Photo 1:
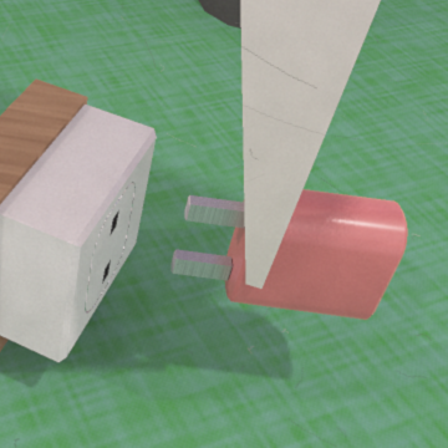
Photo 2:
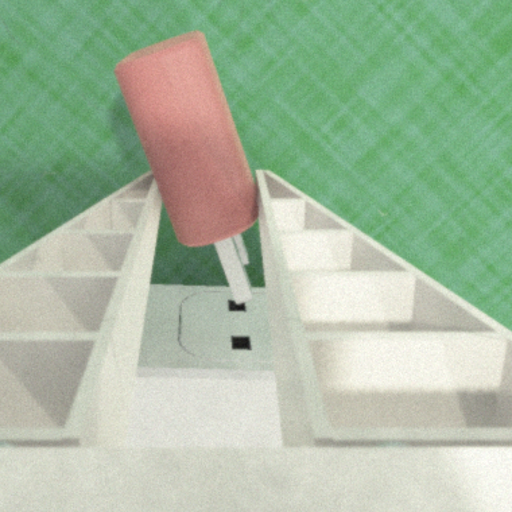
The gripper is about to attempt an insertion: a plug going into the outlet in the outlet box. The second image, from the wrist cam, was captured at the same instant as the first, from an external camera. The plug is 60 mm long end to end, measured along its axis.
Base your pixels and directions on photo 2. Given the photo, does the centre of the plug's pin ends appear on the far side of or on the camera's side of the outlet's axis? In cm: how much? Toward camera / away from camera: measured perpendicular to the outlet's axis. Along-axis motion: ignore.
1.5 cm to the camera's side

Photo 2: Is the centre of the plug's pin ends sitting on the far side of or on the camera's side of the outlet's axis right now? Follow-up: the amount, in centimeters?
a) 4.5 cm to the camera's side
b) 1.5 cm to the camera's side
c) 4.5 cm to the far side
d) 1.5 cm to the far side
b

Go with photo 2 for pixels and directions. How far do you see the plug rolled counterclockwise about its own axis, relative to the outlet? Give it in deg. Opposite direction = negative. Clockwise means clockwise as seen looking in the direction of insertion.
-1.2

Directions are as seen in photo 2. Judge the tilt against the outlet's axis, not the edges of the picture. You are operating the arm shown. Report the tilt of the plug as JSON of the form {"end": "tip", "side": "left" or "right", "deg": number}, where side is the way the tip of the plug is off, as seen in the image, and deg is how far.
{"end": "tip", "side": "right", "deg": 21.5}
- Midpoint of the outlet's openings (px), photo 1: (110, 247)
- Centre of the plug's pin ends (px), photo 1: (179, 235)
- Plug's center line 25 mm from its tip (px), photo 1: (263, 246)
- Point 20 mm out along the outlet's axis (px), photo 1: (169, 272)
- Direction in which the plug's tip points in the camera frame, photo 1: [-0.99, -0.13, 0.02]
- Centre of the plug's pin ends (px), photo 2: (243, 278)
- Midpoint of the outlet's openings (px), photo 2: (238, 323)
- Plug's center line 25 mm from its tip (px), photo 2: (210, 186)
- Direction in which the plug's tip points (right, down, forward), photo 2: [0.32, 0.91, 0.26]
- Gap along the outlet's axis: 2.0 cm
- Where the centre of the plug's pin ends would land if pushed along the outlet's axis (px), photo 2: (238, 351)
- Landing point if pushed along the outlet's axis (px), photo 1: (117, 210)
